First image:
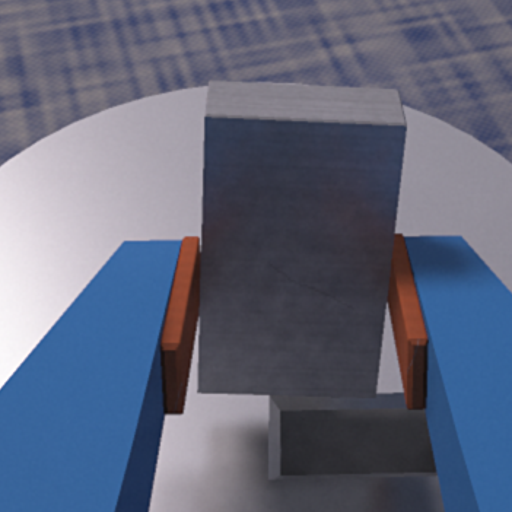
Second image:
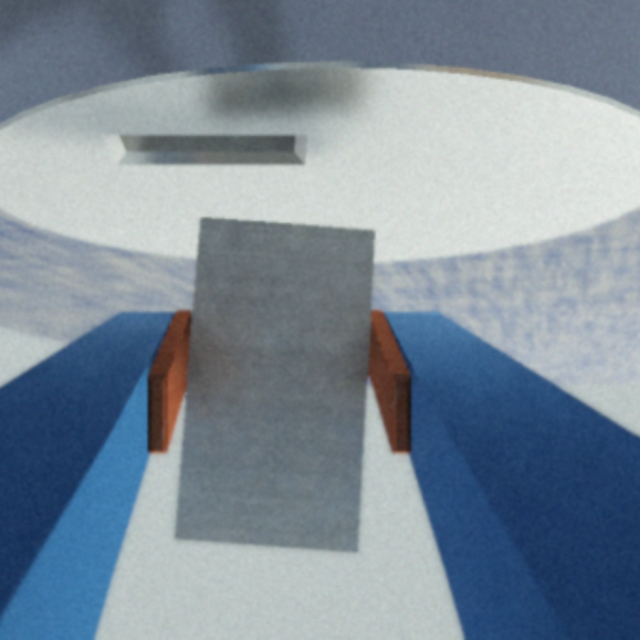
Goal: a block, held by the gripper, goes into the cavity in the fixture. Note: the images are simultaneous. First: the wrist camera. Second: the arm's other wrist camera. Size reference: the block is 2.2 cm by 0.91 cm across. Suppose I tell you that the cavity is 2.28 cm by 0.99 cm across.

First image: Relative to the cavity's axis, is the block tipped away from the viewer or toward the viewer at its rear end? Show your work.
Tip at [286, 373]
30 mm back along its center line: [301, 166]
If it were straight, that would be at [283, 203]
The difference has a component of 43.6 px away from the viewer
At about 6.11 px/mm, that's 43.6 / 6.11 = 7.1 mm
Its rear end leans asin(7.1 / 30) = 14° that way, so its tip points toward the viewer
So: away
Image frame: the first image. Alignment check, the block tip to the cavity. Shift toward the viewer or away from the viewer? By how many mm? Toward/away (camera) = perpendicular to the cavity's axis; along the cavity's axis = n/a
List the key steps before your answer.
The first image: tip at [286, 373], cavity at [367, 433]
The second image: tip at [287, 222], cavity at [207, 150]
Let g be the gap along the axis, d the offset away from the first image's camera, and s the offset to the right in the first image
s ≈ -10.5 mm
In the first image it looks 6.7 mm out along the axis: 0.57 g + 0.82 d + 0.05 s = 6.7
In the second image it looks 9.1 mm out along the axis: 0.95 g + 0.31 d + 0.01 s = 9.1
Solving: g = 8.8 mm, d = 2.7 mm
So: toward, 2.7 mm
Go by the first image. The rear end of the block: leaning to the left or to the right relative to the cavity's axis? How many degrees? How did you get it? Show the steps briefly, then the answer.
Tip at [286, 373]
30 mm back along its center line: [301, 166]
If it were straight, that would be at [283, 203]
The difference has a component of 15.5 px to the right
At about 8.89 px/mm, that's 15.5 / 8.89 = 1.7 mm
Its rear end leans asin(1.7 / 30) = 3° that way, so its tip points to the left
So: right, 3°
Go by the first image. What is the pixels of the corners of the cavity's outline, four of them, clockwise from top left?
[279, 404], [450, 400], [459, 465], [279, 469]
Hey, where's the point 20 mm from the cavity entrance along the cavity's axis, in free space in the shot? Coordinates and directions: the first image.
[373, 334]
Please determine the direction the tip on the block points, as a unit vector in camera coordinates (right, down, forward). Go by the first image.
[-0.07, 0.89, 0.45]
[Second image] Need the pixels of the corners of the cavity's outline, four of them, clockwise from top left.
[114, 138], [295, 138], [294, 162], [125, 162]
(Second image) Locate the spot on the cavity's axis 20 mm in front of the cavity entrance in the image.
[203, 307]
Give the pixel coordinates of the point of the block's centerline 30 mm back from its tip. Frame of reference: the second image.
[271, 465]
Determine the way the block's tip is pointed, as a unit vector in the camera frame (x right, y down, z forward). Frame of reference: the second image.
[0.07, -0.99, 0.15]
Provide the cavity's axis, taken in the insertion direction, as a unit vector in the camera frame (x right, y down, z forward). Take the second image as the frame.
[0.00, -0.92, 0.38]
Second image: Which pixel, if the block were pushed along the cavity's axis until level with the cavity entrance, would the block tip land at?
[287, 158]
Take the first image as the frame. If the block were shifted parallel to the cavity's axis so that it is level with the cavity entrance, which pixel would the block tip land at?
[287, 414]
